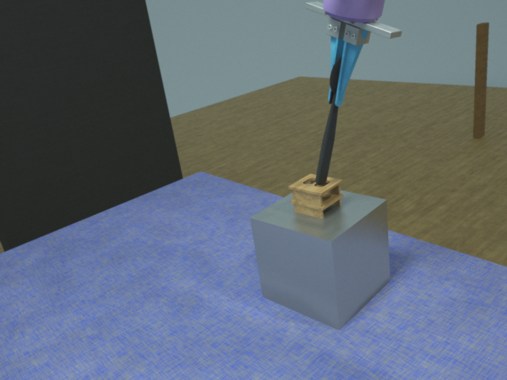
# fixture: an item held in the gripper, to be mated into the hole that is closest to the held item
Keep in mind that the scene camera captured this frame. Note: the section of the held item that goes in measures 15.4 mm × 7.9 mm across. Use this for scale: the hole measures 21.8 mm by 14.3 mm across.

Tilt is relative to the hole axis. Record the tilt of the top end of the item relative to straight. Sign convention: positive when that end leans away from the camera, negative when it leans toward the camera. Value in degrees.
-10°
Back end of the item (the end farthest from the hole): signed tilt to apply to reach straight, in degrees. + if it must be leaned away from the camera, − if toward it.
10°
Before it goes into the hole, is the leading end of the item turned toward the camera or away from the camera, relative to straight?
away
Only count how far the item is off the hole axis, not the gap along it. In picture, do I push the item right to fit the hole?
Yes
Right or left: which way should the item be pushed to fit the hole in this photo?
It should be pushed to the right.
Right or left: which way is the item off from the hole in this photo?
It's off to the left.
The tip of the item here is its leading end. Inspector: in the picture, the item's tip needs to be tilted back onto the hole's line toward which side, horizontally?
Right
